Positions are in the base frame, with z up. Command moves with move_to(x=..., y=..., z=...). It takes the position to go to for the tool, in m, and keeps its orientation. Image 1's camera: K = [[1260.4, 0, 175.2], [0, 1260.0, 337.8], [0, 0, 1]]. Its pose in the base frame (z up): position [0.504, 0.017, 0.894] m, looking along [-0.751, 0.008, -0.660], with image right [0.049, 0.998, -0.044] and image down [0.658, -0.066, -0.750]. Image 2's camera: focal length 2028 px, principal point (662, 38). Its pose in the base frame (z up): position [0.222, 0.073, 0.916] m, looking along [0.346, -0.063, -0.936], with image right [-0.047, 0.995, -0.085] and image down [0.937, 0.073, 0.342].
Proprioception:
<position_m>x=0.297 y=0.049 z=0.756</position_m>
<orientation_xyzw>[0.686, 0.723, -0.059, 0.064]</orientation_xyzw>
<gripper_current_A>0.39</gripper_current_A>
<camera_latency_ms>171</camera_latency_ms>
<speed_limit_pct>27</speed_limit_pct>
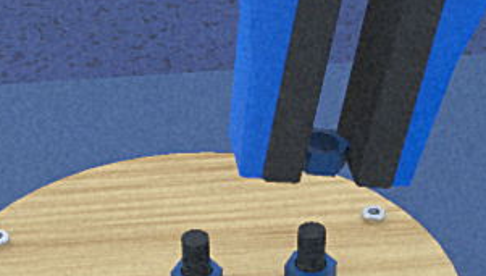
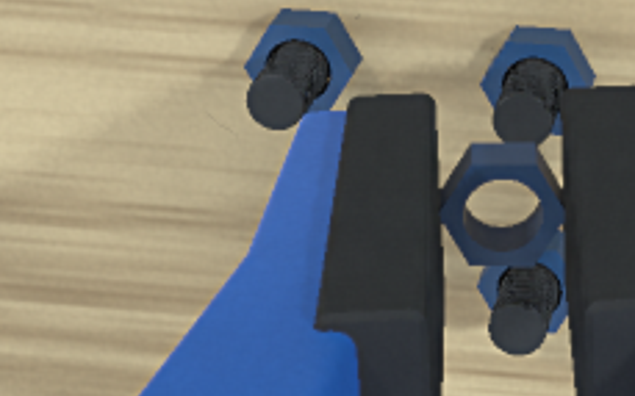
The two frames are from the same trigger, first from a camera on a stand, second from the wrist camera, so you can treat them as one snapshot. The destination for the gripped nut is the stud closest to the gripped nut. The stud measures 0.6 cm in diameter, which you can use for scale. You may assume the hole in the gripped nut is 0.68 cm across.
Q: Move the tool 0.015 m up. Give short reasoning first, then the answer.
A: Now at x=0.297 y=0.049 z=0.756
Move by x=0.000 y=0.000 z=0.015
x: 0.297 + 0.000 = 0.297
y: 0.049 + 0.000 = 0.049
z: 0.756 + 0.015 = 0.771
Answer: move_to(x=0.297, y=0.049, z=0.771)

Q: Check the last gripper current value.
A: 0.39 A
